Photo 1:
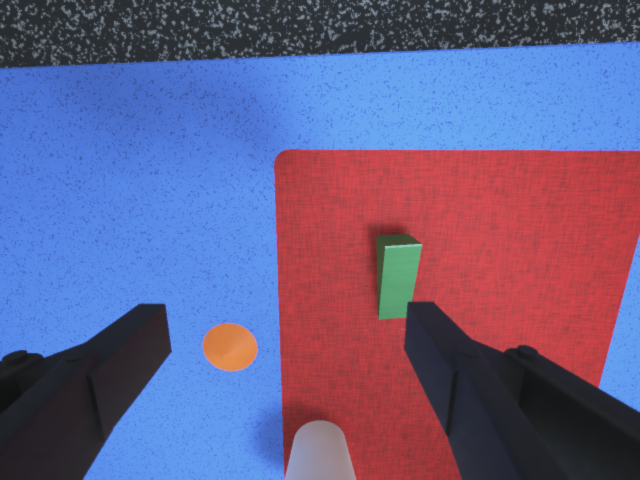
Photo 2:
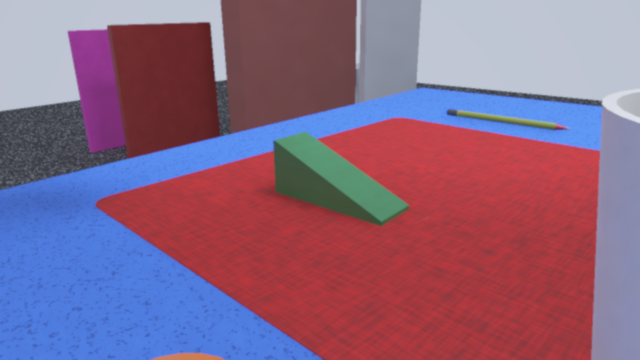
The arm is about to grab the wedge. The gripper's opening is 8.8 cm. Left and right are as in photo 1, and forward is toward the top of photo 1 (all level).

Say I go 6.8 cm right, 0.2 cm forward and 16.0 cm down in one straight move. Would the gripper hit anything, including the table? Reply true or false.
false
